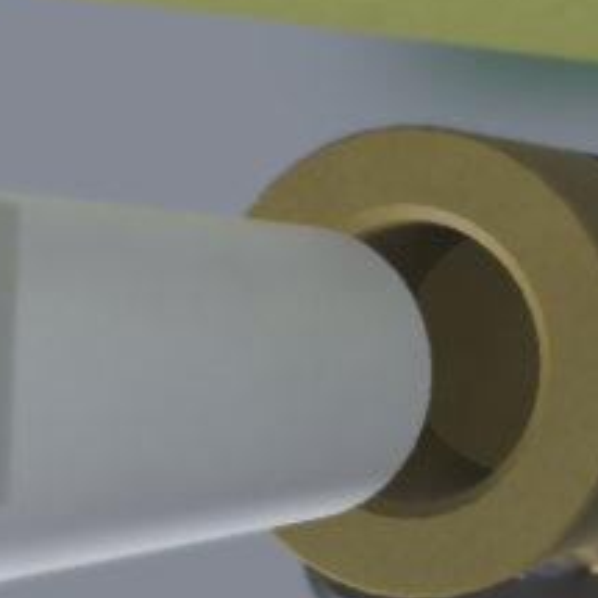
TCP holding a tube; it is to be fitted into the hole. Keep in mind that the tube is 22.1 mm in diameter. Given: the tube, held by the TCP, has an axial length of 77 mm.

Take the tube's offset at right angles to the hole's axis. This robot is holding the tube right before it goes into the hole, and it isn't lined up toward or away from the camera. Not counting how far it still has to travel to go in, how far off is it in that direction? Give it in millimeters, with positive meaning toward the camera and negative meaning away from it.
-2.4 mm
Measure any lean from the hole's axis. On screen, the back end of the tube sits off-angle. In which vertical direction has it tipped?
Up
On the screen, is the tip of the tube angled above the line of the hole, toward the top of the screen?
No
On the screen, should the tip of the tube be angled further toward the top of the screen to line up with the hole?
Yes
